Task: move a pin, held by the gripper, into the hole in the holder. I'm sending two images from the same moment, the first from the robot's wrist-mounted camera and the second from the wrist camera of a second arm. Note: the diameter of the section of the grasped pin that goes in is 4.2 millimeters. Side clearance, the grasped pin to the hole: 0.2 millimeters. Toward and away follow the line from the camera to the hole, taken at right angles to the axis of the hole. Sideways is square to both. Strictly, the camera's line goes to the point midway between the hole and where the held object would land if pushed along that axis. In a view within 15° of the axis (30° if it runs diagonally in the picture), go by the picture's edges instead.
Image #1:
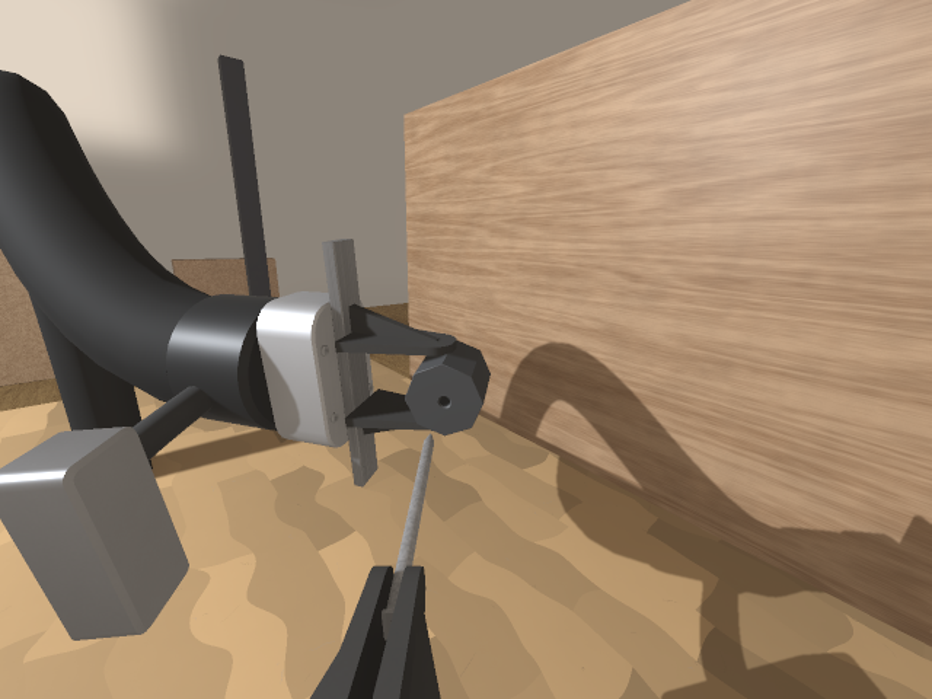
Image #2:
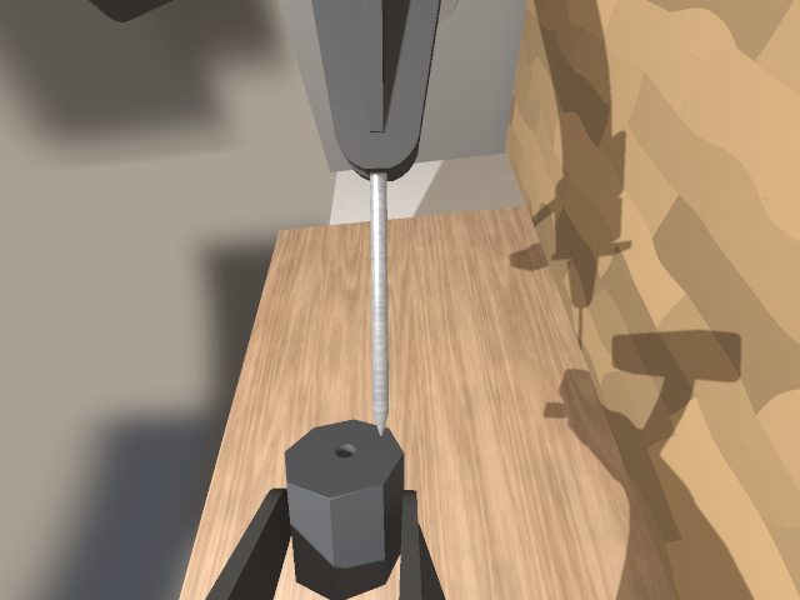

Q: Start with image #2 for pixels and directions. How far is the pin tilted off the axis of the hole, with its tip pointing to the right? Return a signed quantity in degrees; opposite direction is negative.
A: -1.3

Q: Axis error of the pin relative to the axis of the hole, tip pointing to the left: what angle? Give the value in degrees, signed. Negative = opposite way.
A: 1.3

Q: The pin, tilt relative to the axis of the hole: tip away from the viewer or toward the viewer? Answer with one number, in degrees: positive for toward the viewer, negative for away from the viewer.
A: 7.0

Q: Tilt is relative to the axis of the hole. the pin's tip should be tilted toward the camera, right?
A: no

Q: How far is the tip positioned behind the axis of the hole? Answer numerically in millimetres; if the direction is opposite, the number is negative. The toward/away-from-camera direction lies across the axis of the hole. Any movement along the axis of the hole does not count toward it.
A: -6.2

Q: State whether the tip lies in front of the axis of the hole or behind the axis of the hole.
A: in front

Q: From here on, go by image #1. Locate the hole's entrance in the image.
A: [444, 402]

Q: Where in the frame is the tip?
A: [430, 433]

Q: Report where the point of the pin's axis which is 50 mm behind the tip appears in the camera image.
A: [412, 526]

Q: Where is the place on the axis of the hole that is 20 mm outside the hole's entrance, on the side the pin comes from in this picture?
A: [433, 427]

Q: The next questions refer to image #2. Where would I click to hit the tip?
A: [381, 435]

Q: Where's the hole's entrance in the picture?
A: [345, 450]

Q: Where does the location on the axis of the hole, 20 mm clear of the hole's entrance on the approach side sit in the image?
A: [342, 385]

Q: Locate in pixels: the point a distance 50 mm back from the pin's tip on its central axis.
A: [379, 244]

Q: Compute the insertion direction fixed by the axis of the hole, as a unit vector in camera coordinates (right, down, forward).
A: [0.01, 0.98, 0.21]

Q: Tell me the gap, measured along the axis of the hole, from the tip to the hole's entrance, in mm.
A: 8.1 mm

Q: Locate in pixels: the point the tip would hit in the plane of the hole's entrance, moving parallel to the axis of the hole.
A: [381, 462]

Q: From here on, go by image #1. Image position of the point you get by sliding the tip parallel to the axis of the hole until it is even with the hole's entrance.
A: [435, 423]
